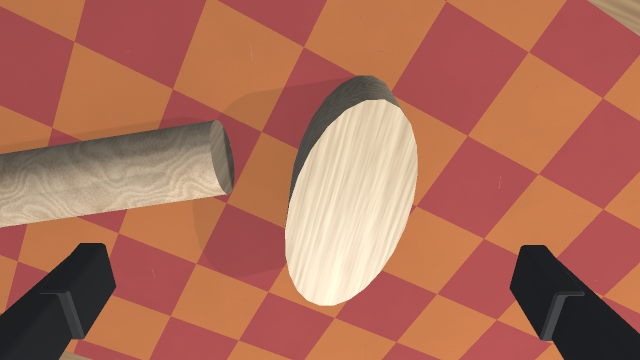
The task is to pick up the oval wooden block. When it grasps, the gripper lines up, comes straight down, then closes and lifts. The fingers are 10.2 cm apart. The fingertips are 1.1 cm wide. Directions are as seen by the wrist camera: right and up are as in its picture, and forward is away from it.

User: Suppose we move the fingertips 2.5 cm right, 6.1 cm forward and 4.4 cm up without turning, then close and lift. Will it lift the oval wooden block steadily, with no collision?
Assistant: No.

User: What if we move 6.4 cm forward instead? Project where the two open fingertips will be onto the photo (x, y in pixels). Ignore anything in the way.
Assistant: [189, 233] and [441, 234]

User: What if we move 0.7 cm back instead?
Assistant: [96, 271] and [528, 273]

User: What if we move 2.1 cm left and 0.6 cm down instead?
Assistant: [29, 290] and [432, 292]

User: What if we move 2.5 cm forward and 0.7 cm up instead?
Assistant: [151, 226] and [477, 227]
